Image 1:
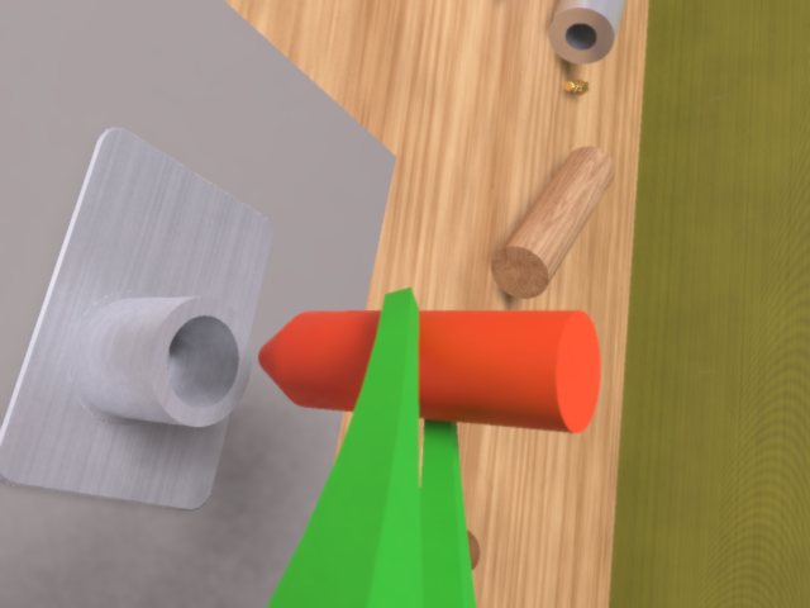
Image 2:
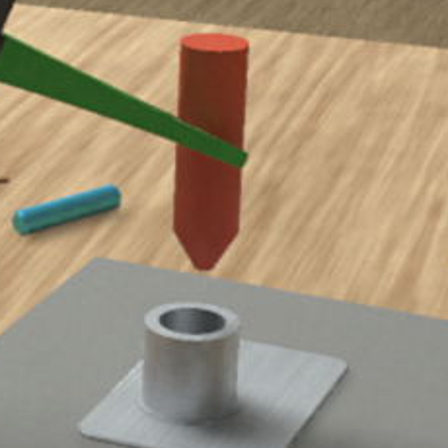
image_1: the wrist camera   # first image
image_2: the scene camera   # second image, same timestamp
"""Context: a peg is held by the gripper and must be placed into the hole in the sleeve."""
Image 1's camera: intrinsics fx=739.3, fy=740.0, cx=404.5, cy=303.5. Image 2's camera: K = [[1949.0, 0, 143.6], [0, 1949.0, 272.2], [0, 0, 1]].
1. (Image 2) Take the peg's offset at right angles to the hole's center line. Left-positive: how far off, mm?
-2.8 mm

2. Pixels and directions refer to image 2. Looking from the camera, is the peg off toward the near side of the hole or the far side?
Far side
